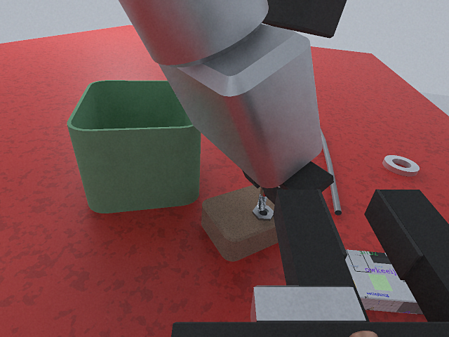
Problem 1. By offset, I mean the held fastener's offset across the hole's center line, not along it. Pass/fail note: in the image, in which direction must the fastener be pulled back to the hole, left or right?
Right
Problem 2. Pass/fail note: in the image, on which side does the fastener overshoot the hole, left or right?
Left
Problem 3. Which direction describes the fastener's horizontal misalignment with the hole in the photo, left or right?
Left
